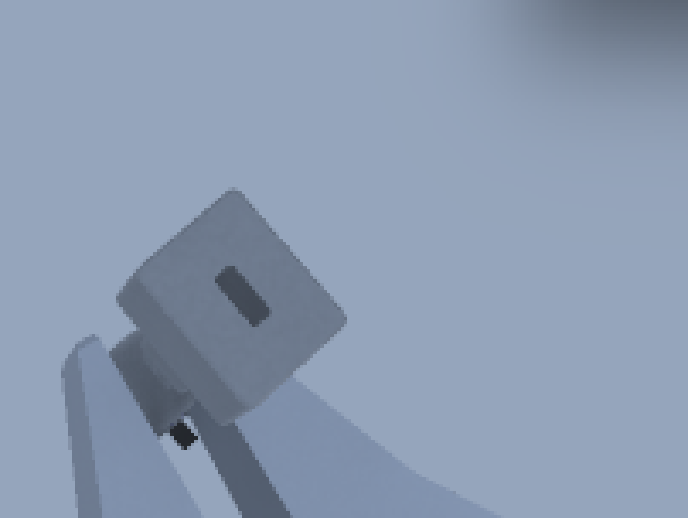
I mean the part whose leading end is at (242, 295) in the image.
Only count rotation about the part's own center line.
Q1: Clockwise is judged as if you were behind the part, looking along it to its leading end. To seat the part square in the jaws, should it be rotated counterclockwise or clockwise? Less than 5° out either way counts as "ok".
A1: counterclockwise
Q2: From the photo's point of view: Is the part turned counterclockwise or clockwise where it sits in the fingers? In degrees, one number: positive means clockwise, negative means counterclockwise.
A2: -11.2
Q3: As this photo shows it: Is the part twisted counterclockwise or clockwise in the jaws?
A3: counterclockwise
